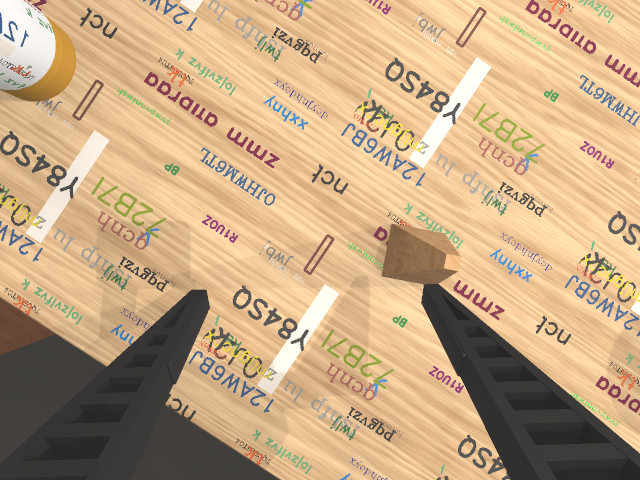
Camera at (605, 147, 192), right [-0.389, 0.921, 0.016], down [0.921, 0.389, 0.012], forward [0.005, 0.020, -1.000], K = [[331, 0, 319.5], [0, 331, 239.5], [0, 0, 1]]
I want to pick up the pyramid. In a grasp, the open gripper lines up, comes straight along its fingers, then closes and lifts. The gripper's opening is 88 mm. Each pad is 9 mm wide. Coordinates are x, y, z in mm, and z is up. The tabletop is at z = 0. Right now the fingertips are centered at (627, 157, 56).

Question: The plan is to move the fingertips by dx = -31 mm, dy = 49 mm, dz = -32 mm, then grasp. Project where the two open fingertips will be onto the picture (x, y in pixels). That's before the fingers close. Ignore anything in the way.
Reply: (341, 268) and (513, 264)

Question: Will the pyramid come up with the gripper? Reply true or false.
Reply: true

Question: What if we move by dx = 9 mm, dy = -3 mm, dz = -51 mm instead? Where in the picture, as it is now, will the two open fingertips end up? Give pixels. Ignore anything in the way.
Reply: (226, 293) and (381, 290)

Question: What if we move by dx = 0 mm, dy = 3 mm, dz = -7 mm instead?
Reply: (219, 298) and (423, 293)
